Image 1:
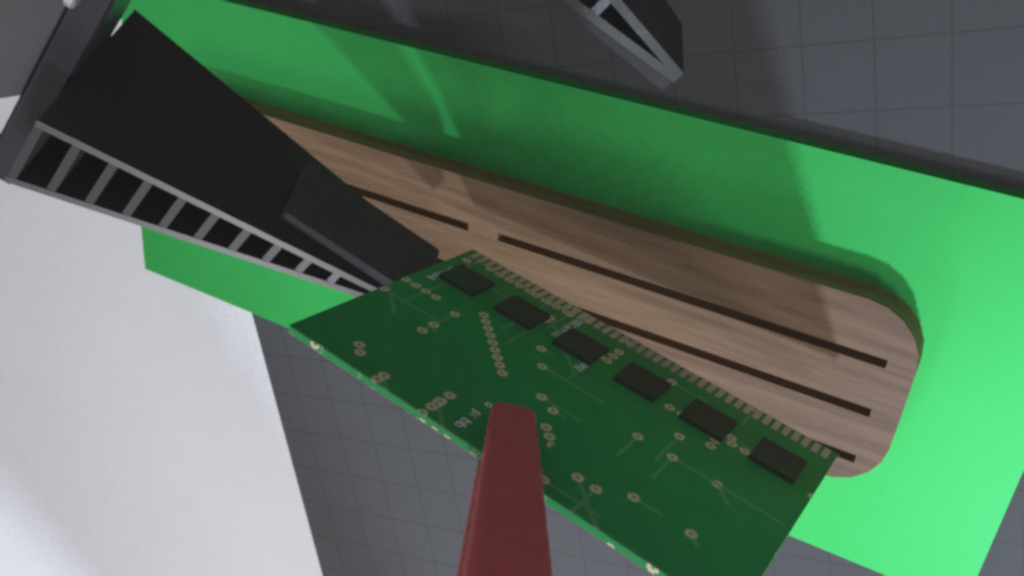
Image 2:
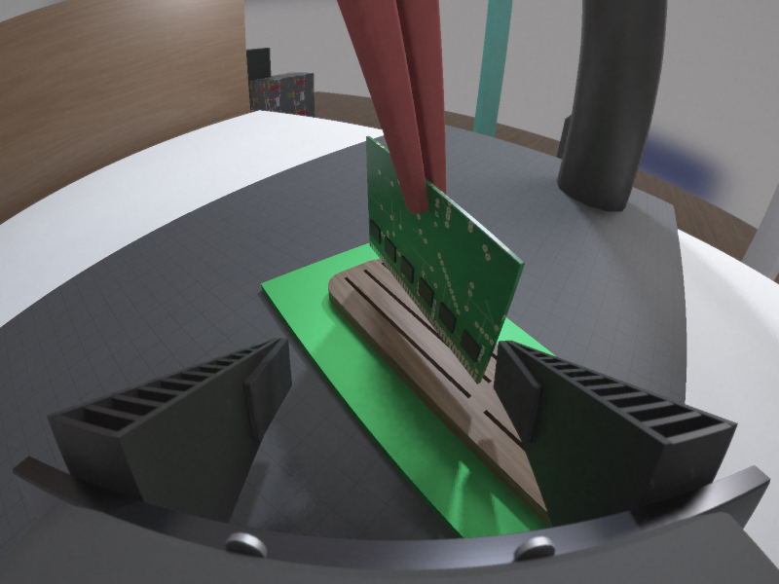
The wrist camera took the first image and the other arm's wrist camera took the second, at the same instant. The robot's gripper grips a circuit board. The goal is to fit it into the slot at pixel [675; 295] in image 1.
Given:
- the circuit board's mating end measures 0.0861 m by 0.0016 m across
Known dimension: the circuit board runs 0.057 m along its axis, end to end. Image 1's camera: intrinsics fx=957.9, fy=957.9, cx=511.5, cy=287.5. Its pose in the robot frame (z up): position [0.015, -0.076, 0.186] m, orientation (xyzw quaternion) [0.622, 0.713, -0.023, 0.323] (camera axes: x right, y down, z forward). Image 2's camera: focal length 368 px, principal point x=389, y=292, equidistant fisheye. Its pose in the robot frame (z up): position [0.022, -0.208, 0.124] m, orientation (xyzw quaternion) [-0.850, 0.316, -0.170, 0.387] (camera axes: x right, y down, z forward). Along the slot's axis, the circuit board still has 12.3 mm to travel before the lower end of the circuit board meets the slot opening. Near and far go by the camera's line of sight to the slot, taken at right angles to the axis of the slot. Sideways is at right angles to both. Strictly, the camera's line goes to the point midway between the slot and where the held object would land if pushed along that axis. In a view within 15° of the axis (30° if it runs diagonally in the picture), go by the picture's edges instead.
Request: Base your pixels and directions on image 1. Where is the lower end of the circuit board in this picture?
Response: x=639, y=346

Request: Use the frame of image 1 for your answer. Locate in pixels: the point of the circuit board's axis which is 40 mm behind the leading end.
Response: x=540, y=419

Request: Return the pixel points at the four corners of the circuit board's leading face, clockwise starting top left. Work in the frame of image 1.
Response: x=480, y=253, x=828, y=448, x=825, y=454, x=479, y=259

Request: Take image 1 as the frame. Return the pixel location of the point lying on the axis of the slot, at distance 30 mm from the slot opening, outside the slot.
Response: x=617, y=356

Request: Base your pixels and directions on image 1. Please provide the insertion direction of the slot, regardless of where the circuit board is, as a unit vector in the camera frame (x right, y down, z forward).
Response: [0.49, -0.37, 0.79]

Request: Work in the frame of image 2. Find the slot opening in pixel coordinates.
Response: x=398, y=329

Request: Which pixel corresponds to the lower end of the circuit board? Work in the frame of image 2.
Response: x=417, y=304

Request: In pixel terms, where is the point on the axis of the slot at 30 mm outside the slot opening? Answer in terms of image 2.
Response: x=403, y=273

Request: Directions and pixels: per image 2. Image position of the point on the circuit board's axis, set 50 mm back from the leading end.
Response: x=425, y=199

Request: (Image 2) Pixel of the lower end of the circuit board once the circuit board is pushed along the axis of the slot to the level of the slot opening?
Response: x=414, y=325

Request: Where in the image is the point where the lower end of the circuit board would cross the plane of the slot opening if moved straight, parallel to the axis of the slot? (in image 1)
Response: x=661, y=322

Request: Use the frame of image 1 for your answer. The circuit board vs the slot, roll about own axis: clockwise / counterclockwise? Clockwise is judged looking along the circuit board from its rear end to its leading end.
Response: clockwise

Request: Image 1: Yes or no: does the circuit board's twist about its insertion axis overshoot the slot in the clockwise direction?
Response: Yes

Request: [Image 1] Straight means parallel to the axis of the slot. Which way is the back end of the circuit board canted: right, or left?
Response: It's canted left.

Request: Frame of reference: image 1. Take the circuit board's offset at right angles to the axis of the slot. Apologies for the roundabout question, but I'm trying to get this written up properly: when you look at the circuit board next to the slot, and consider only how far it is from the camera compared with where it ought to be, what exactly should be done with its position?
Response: Move it closer to the camera

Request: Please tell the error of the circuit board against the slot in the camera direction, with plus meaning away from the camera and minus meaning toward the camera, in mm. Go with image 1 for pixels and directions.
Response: +7.2 mm

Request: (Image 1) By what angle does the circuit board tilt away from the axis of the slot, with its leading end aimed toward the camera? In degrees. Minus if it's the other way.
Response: -3

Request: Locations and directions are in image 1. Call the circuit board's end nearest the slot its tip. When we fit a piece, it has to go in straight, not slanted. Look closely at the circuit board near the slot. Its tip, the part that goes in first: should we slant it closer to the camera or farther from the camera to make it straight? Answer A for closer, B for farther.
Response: A

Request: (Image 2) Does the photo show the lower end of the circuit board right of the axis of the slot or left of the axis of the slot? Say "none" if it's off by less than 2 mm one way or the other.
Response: right

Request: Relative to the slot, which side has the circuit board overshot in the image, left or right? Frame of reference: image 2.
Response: Right

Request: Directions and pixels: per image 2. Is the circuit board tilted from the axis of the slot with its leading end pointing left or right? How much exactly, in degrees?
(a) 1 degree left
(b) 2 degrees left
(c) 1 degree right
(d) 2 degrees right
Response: d

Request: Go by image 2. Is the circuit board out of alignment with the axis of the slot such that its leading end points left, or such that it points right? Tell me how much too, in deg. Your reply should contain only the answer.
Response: right, 2 degrees

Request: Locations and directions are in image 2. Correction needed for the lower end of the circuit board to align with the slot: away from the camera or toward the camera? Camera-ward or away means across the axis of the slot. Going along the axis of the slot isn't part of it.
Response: toward
